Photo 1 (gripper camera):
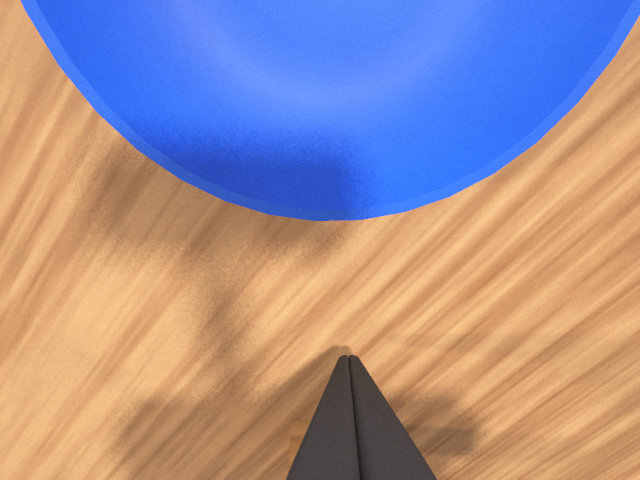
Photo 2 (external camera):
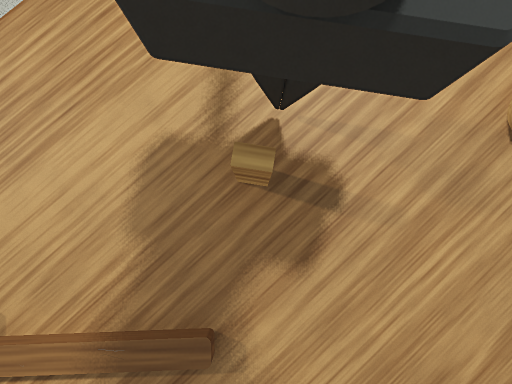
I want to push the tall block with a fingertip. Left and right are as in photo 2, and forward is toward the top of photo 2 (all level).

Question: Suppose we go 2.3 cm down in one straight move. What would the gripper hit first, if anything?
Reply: The table
